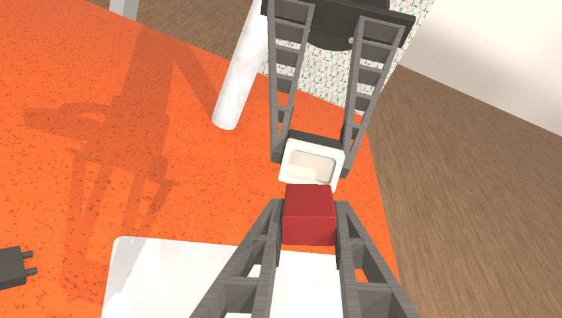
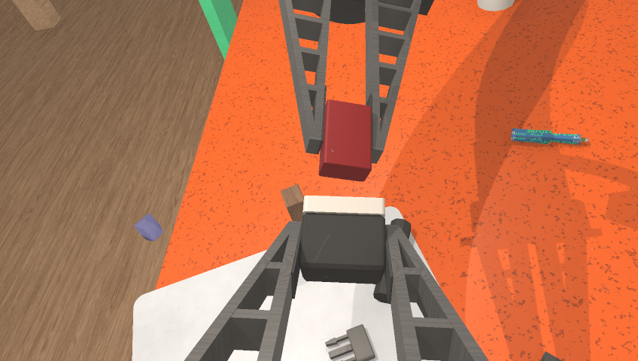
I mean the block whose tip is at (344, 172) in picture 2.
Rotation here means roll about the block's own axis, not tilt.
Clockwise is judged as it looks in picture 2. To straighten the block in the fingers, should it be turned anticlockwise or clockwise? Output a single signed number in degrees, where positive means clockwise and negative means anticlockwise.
0

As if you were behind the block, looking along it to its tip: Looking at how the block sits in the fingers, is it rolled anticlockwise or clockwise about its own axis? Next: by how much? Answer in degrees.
0°
